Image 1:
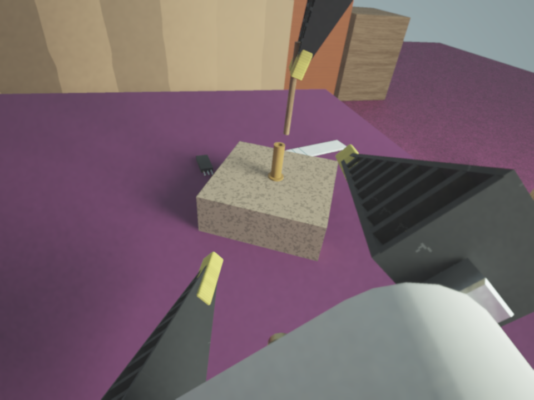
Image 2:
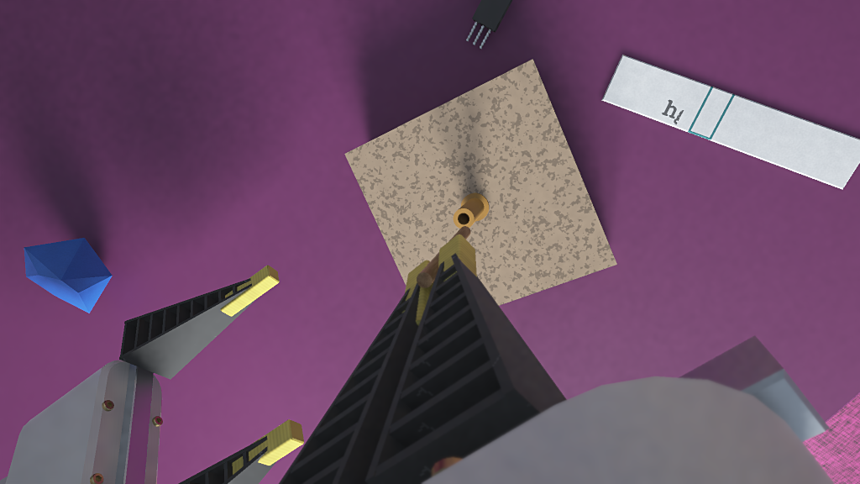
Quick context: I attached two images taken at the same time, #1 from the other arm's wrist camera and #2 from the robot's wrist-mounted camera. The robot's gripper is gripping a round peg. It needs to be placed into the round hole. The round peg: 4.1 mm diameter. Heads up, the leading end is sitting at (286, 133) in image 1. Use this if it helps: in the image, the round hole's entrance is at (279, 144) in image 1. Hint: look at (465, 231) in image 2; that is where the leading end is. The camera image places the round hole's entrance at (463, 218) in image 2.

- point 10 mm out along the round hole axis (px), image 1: (281, 131)
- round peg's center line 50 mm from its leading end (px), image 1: (296, 56)
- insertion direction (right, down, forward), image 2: [0.24, -0.23, 0.94]
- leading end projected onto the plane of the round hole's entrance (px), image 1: (284, 145)
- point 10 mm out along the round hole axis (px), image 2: (458, 224)
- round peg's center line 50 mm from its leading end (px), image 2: (431, 271)
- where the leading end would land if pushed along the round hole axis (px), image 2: (469, 226)
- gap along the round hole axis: 9.0 mm
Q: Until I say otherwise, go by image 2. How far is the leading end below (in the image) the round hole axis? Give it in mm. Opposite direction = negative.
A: 2.9
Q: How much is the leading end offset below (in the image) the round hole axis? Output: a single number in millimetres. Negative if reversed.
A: 2.9
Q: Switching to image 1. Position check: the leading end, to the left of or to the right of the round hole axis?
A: right
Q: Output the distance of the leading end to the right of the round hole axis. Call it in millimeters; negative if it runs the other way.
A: 3.7
